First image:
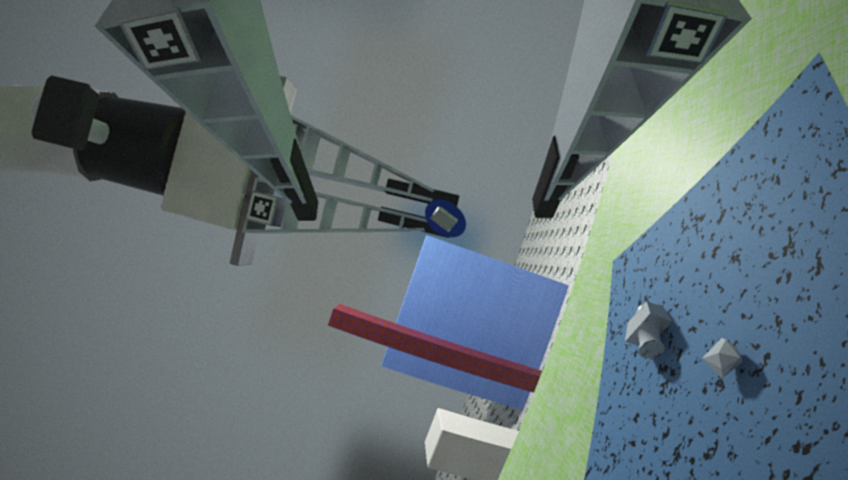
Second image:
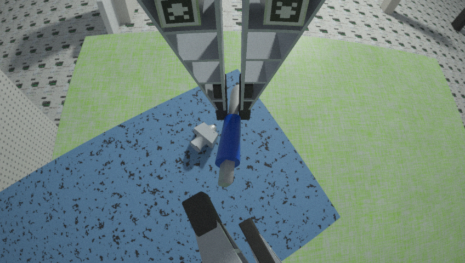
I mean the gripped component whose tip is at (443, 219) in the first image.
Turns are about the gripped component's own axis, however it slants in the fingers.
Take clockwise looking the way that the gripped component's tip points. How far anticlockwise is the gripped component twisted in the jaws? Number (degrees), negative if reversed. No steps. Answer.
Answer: 23
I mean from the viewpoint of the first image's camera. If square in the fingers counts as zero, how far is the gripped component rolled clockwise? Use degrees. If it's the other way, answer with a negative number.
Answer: 23
